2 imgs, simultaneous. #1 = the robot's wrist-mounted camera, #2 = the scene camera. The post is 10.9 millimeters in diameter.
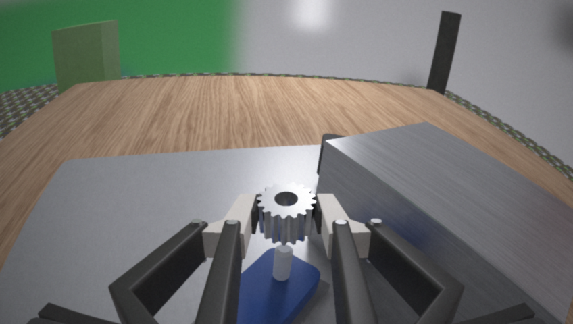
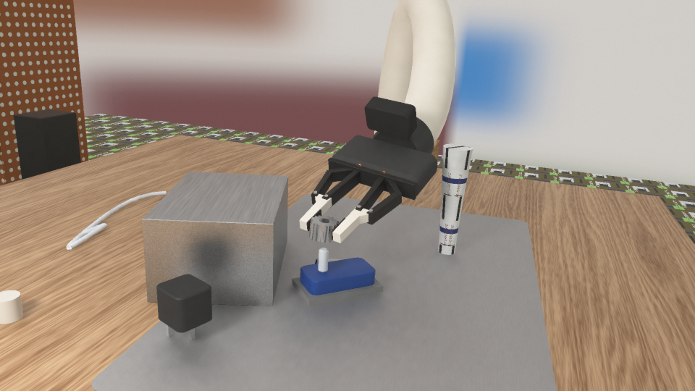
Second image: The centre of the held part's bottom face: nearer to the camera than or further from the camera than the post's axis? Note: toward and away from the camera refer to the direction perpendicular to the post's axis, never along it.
nearer

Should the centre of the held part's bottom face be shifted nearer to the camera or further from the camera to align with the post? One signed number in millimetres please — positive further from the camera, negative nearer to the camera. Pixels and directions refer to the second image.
+3.0

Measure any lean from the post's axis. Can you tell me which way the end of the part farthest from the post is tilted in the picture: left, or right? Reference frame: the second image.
Right

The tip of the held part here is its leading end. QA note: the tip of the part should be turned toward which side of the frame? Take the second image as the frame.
Right

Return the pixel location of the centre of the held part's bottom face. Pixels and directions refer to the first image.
(286, 225)

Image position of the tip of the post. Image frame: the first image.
(284, 248)

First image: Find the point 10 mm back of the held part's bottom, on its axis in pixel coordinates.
(286, 212)

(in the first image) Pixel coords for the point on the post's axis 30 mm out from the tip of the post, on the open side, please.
(289, 209)

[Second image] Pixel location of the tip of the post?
(323, 248)

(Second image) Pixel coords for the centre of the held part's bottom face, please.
(322, 236)

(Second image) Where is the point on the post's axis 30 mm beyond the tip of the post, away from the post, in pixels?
(324, 223)

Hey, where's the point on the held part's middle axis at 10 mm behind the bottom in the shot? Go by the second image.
(323, 228)

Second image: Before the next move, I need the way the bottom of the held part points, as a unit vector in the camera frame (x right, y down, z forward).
[-0.13, 0.94, 0.32]

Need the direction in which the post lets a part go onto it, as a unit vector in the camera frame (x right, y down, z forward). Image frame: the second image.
[-0.05, 0.95, 0.30]

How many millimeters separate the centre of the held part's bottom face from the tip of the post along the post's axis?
15.6 mm

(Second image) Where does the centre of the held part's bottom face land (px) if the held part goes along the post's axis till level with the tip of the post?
(322, 249)

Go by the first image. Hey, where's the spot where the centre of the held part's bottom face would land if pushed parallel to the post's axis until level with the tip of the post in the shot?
(284, 244)
